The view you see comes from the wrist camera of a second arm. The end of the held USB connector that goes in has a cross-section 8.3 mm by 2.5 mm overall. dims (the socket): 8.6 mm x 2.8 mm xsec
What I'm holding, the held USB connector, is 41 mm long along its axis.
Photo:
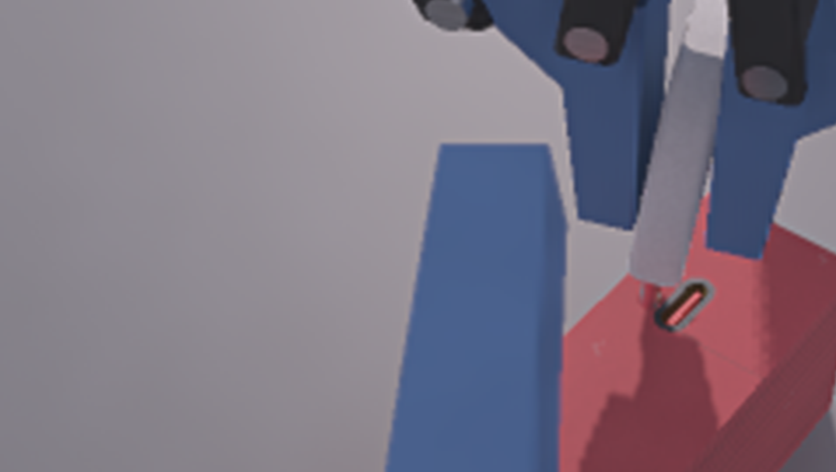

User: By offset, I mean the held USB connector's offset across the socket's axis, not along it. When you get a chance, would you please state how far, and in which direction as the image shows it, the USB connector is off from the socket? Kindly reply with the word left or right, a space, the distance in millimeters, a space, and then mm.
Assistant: left 4 mm

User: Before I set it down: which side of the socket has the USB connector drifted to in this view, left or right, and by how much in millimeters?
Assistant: Left, 4 millimeters

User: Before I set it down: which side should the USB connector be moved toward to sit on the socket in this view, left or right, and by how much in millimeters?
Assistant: Right, 4 millimeters

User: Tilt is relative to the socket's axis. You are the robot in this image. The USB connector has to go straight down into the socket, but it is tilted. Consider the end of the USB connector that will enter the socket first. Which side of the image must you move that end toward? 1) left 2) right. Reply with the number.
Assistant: 2

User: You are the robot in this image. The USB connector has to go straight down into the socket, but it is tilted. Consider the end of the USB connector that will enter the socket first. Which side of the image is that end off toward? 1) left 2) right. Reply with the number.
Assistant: 1

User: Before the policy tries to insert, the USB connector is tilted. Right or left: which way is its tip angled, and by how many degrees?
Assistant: Left, 6 degrees

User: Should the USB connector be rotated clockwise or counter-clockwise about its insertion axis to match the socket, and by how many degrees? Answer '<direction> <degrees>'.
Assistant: clockwise 24

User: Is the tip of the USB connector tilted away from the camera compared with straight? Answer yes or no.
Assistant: no

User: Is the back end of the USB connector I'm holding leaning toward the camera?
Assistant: No.
